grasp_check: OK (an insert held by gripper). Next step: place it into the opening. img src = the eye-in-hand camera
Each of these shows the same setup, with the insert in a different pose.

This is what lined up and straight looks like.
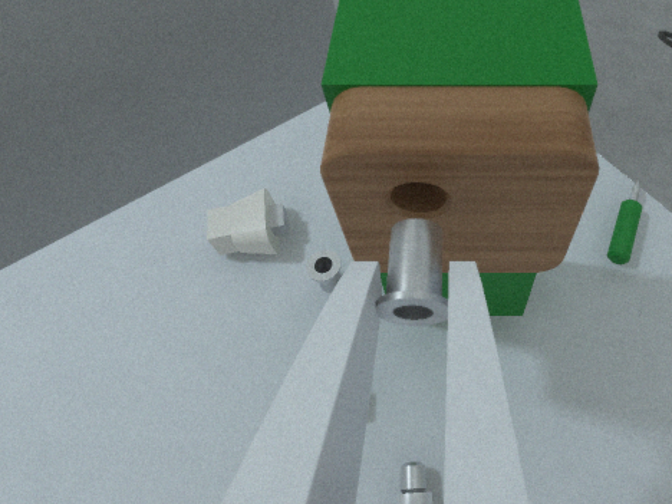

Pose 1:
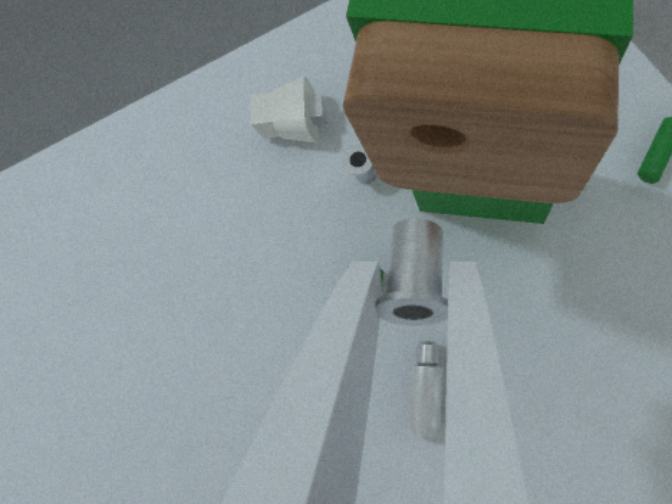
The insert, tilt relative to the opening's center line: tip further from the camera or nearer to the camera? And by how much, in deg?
16 deg further
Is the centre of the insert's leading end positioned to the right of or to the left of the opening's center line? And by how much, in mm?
2.3 mm left
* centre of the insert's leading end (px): (417, 232)
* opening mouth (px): (437, 140)

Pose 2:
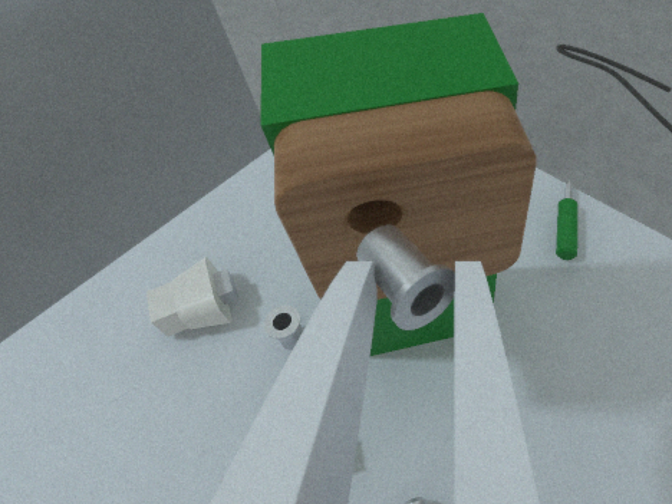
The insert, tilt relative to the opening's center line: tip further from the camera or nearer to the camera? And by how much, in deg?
10 deg further
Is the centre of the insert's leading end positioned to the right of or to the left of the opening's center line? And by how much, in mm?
0.1 mm left
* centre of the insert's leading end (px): (379, 246)
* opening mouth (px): (375, 221)

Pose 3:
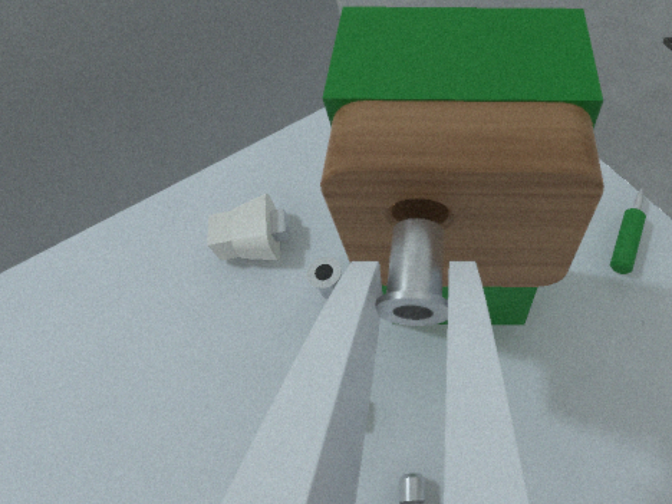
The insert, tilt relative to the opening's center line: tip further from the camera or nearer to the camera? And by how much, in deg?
0 deg
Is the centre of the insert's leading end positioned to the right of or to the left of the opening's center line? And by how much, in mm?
0.1 mm left
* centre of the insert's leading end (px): (418, 232)
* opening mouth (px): (420, 217)

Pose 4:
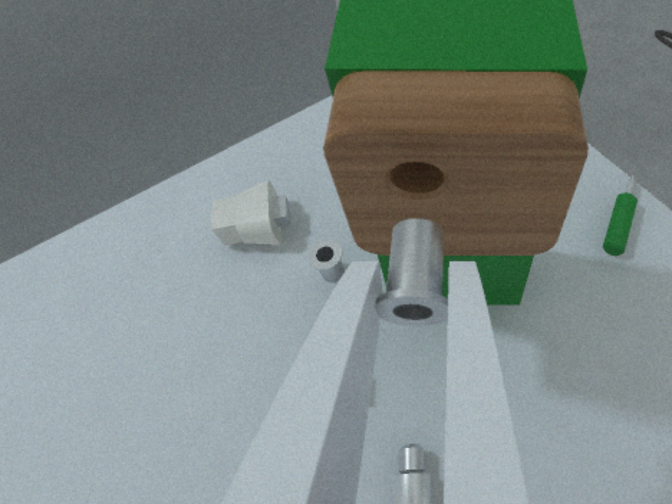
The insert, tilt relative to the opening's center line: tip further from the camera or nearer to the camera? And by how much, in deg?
1 deg further
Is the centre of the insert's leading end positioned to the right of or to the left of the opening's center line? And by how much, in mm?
1.4 mm right
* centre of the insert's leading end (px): (418, 232)
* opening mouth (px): (416, 181)

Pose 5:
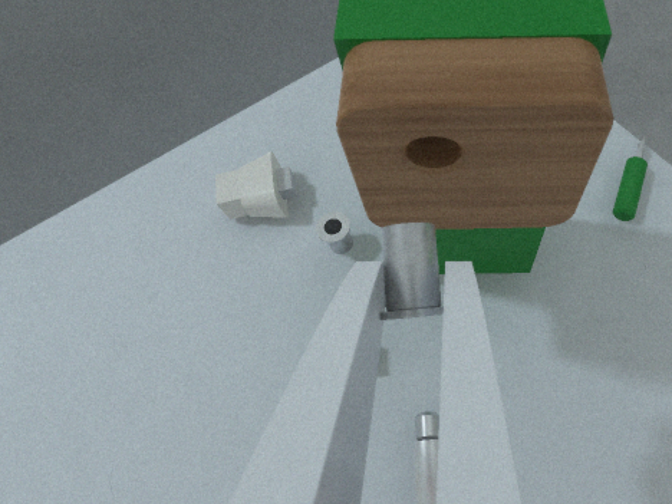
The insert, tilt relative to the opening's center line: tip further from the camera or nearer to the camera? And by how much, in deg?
17 deg nearer
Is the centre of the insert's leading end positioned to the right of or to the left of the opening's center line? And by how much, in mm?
7.2 mm left
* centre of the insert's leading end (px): (408, 227)
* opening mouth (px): (433, 156)

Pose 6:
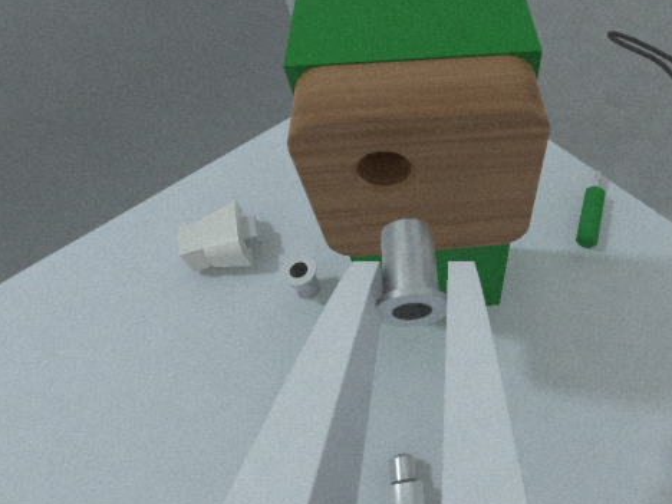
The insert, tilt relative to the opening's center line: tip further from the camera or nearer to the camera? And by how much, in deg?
0 deg
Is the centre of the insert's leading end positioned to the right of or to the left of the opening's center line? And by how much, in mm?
6.6 mm right
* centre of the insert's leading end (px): (407, 233)
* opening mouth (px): (384, 172)

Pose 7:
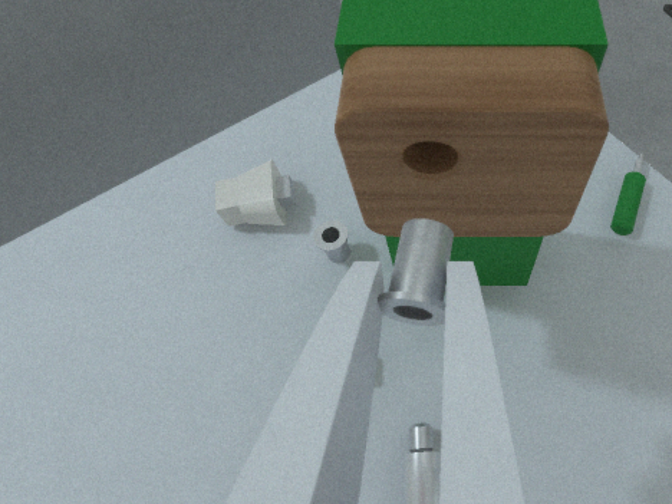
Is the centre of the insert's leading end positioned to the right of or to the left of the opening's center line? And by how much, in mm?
0.0 mm
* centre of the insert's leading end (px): (428, 231)
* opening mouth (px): (430, 161)
